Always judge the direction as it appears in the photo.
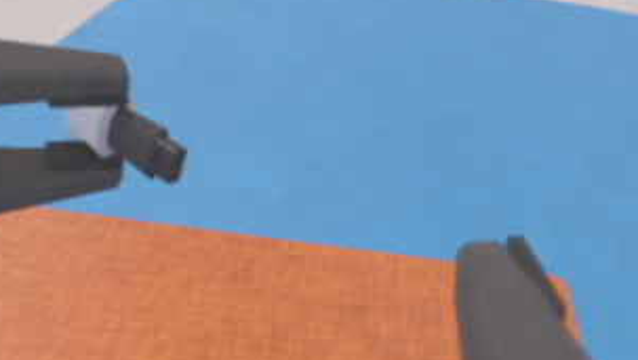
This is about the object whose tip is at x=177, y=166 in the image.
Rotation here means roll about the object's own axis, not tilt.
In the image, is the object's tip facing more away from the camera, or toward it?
toward
